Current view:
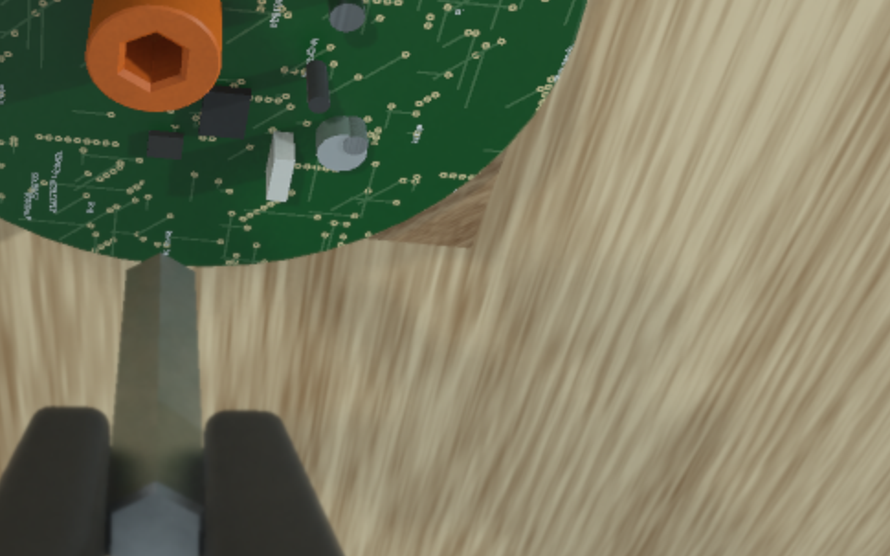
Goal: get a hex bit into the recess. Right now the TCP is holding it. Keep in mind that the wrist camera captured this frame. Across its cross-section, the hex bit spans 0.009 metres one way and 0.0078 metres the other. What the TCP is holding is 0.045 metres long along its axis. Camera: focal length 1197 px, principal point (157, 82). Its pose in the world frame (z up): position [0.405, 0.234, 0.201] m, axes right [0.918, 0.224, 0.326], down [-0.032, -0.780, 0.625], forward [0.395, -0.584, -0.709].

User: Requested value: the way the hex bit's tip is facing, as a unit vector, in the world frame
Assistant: [0.40, -0.36, -0.84]
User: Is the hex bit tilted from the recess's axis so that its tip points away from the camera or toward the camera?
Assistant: away
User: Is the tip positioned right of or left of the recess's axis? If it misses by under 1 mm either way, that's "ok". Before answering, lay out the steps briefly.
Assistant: Tip at (160, 287), recess at (153, 62)
Gap along the axis ≈ 42.0 mm
Pushed straight in, it lands at (174, 58)
Its miss has a component of 20.6 px right
Scale that way ≈ 7.1 px/mm
Offset = 20.6 / 7.1 = 2.9 mm
So: right
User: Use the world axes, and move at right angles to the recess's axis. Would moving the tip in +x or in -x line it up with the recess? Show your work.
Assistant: Move right ≈ -2.9 mm, along [0.91, 0.17, 0.37]
Move away from the camera ≈ 1.0 mm, along [0.18, -0.98, 0.01]
x: -2.9 × 0.91 + 1.0 × 0.18 = -2.5 mm
So: -x
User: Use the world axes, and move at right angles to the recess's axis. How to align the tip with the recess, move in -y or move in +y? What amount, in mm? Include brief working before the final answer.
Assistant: Move right ≈ -2.9 mm, along [0.91, 0.17, 0.37]
Move away from the camera ≈ 1.0 mm, along [0.18, -0.98, 0.01]
y: -2.9 × 0.17 + 1.0 × -0.98 = -1.5 mm
So: -y, 1.5 mm
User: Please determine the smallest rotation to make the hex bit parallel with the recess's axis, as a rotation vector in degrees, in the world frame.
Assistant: [23, 4, 9]
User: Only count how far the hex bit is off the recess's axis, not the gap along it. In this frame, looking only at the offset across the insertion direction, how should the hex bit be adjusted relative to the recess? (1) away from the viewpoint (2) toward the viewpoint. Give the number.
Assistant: 1
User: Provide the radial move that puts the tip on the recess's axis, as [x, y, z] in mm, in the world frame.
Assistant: [-2.5, -1.5, -1.1]
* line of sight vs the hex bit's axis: 25°
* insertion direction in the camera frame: [0.05, -0.64, 0.77]
